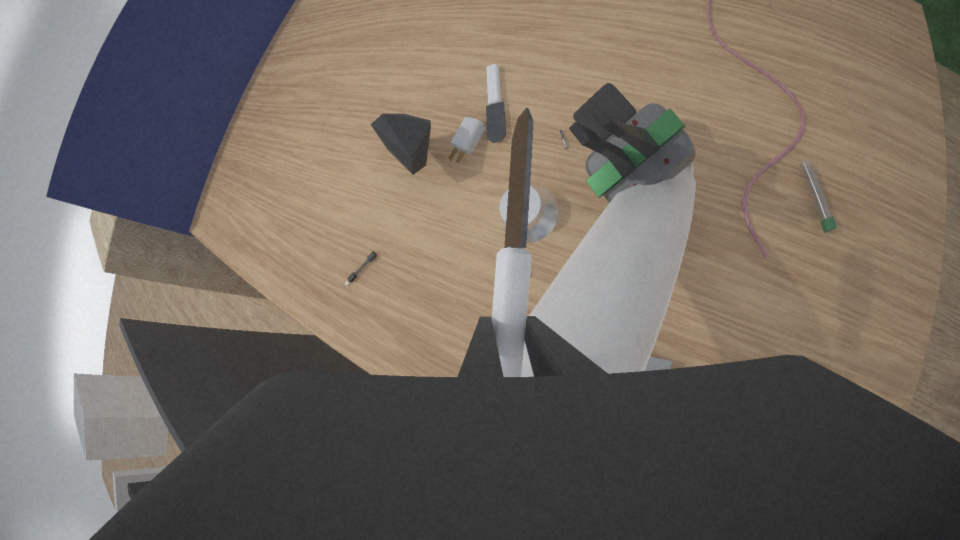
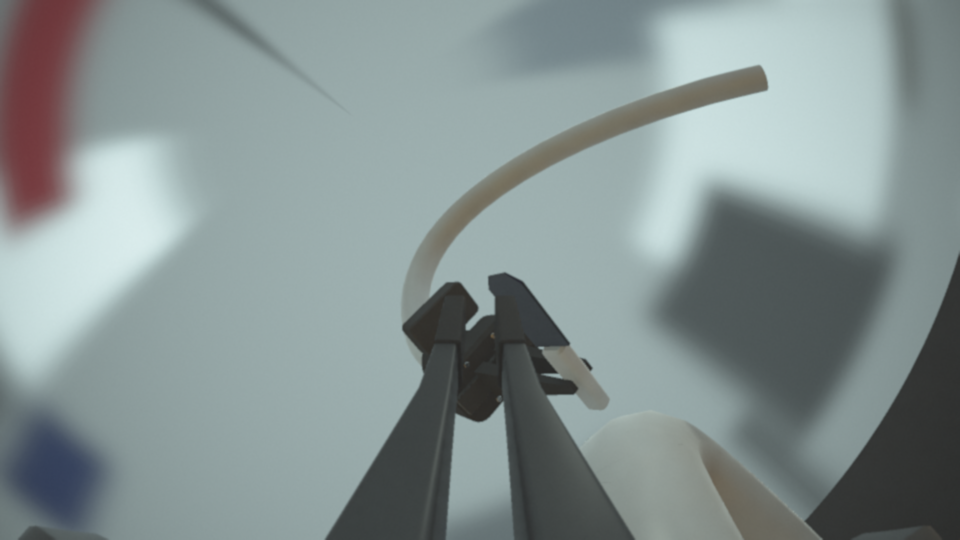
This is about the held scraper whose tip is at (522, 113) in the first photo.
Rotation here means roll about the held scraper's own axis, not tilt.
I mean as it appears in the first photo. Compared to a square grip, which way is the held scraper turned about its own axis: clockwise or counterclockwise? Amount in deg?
10° clockwise
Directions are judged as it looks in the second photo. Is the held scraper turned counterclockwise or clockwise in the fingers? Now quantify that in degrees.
10° counterclockwise
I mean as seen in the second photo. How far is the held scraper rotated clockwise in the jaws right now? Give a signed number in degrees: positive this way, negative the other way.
-10
